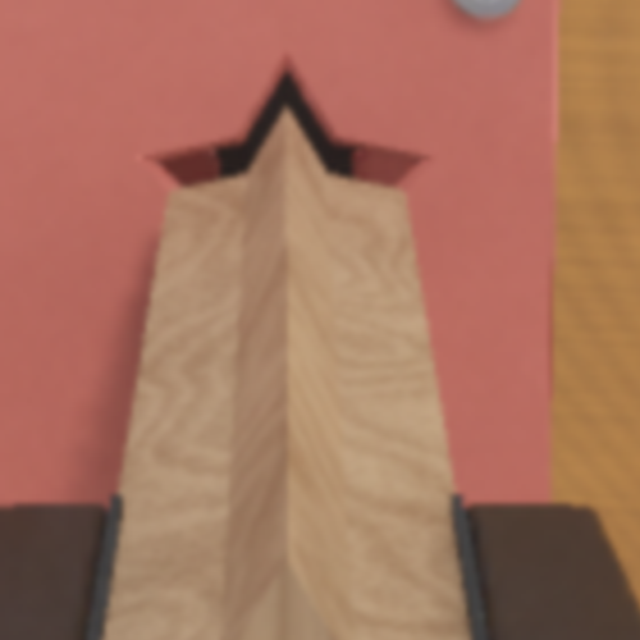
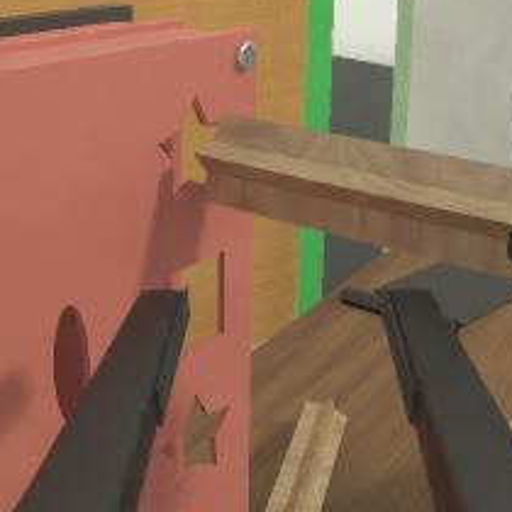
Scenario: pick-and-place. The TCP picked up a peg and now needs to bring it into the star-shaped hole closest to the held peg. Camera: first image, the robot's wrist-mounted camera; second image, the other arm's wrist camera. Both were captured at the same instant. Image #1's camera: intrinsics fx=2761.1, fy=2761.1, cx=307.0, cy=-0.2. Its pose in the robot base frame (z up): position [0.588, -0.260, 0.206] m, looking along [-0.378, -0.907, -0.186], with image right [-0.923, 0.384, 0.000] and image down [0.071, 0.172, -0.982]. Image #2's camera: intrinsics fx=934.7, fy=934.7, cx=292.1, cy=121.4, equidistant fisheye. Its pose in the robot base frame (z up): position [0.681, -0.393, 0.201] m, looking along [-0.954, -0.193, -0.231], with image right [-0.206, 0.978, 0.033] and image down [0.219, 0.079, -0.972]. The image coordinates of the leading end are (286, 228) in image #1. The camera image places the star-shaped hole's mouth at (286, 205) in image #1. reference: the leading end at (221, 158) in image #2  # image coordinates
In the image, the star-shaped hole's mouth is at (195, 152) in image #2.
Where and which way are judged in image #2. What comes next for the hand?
It's lined up and straight, so slide it straight in.
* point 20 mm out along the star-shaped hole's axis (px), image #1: (286, 281)
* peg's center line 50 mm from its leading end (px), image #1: (287, 471)
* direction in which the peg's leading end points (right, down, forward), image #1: [-0.01, -0.19, 0.98]
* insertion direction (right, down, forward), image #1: [-0.01, -0.19, 0.98]
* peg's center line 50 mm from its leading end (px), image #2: (461, 211)
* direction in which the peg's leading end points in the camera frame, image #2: [-0.83, -0.16, 0.54]
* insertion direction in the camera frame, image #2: [-0.83, -0.16, 0.54]
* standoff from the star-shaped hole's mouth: 6.5 mm
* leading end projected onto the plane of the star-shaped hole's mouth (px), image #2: (195, 152)
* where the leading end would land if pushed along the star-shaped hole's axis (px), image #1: (286, 205)
